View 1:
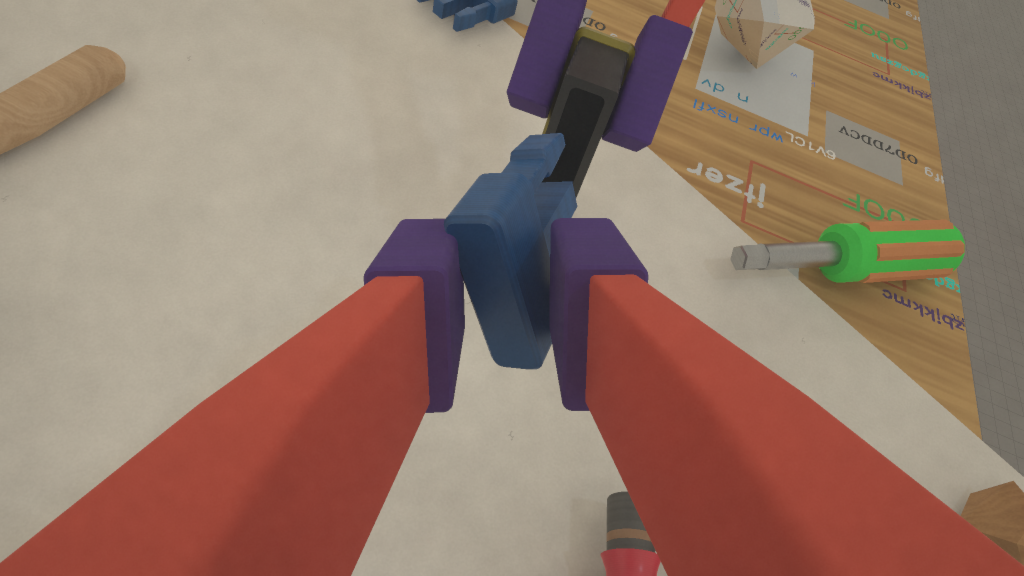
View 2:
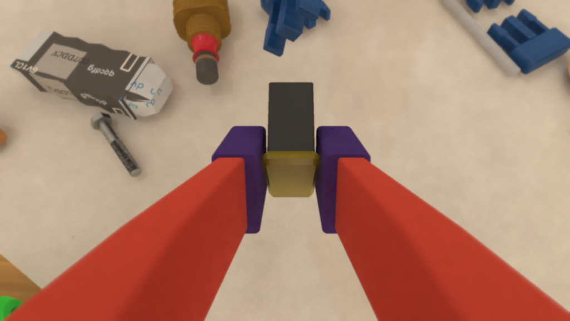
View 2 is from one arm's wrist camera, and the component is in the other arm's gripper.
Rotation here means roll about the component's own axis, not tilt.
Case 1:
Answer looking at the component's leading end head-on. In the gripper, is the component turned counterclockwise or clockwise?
clockwise

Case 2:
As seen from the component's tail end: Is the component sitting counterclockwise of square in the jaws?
yes
